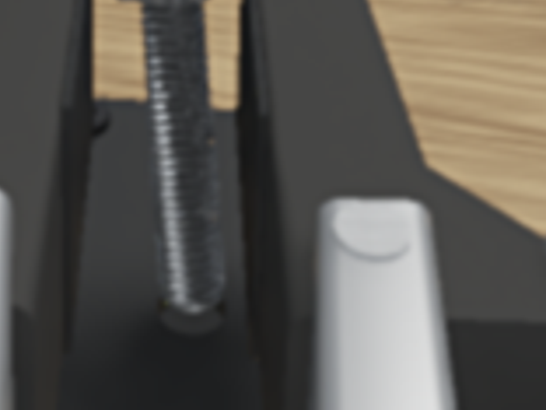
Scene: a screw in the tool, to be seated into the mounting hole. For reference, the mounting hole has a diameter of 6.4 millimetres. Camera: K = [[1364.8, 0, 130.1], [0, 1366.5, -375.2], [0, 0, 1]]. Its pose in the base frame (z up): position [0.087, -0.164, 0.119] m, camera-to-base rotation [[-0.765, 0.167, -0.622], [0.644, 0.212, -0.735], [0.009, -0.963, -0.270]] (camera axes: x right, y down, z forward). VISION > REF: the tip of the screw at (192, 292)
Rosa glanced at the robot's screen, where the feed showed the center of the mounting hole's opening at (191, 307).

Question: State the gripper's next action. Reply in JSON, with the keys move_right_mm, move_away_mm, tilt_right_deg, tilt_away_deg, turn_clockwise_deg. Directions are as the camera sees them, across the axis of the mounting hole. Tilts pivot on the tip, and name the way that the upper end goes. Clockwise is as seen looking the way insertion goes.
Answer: {"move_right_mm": -0.1, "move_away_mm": 0.1, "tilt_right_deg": 5, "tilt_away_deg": -6, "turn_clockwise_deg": 0}
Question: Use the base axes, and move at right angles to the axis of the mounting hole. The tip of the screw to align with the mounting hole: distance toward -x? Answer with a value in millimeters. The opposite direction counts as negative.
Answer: 0.0
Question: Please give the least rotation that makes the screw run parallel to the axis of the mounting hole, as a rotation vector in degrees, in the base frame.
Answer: [-8, 0, 0]
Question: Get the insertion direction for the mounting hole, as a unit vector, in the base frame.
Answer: [0.00, 0.00, -1.00]
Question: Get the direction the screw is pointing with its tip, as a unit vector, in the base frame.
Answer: [0.00, 0.13, -0.99]
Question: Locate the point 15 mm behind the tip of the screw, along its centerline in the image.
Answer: (182, 142)
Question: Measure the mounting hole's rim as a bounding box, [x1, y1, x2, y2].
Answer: [156, 282, 226, 334]
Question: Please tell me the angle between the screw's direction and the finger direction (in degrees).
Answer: 96
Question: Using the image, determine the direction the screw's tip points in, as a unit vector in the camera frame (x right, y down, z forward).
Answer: [0.07, 0.98, 0.17]
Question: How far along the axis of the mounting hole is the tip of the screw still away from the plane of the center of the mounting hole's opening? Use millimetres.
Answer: 1.7 mm
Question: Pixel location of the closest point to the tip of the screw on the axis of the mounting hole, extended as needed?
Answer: (192, 292)
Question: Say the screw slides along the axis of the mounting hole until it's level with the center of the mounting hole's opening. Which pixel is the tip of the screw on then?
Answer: (192, 308)
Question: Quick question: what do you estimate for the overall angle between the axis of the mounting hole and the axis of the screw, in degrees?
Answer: 8
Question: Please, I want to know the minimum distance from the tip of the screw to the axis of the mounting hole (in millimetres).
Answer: 0.1
